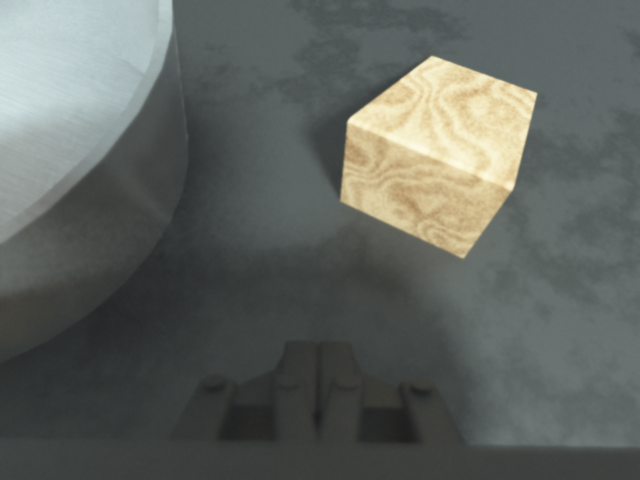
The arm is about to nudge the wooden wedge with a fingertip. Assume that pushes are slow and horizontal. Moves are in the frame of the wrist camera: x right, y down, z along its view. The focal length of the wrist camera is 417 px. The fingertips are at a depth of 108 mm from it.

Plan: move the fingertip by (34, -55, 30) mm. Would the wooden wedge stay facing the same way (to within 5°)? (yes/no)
yes

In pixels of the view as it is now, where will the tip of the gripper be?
(423, 176)

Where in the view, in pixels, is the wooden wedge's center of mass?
(442, 143)

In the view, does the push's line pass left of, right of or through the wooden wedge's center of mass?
Through it

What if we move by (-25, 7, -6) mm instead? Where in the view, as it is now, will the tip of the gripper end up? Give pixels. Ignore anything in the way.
(215, 406)
